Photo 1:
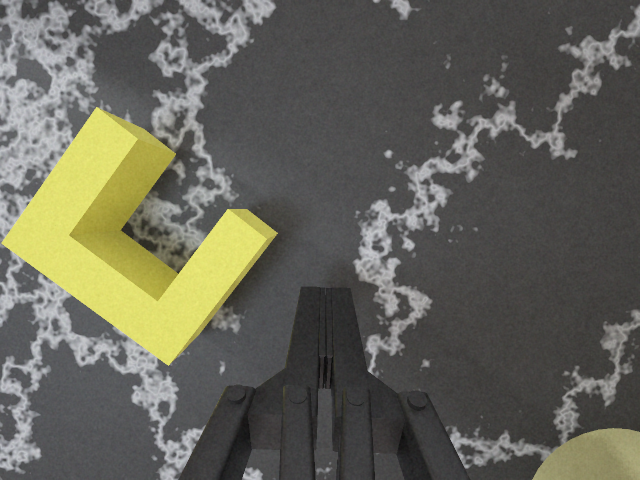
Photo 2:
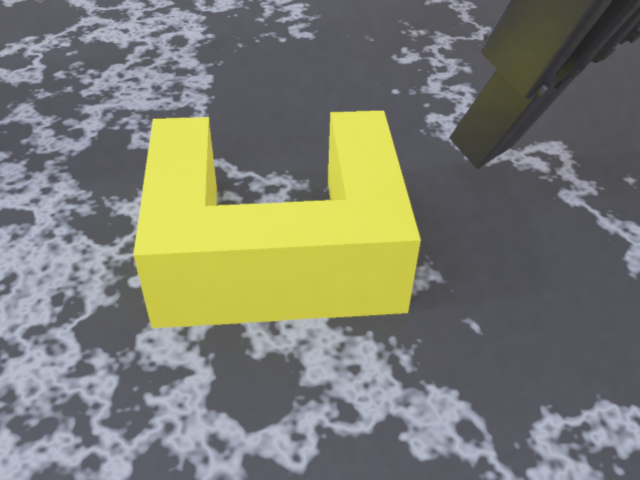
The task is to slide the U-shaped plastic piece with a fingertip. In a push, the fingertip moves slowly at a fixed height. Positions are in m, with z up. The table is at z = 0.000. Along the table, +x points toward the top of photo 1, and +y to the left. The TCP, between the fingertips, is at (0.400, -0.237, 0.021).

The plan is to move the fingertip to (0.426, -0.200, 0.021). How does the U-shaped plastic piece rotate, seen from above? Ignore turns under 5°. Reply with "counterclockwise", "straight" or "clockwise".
counterclockwise
